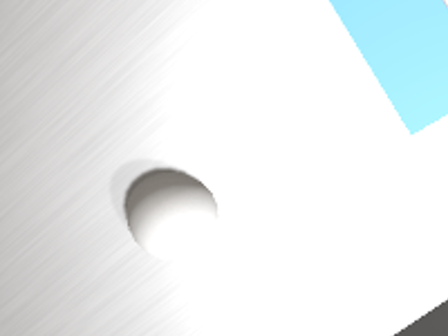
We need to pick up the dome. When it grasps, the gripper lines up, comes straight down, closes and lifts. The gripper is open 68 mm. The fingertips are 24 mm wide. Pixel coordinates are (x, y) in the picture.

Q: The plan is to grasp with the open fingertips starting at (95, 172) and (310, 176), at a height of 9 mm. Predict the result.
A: It slips out as the fingers close.
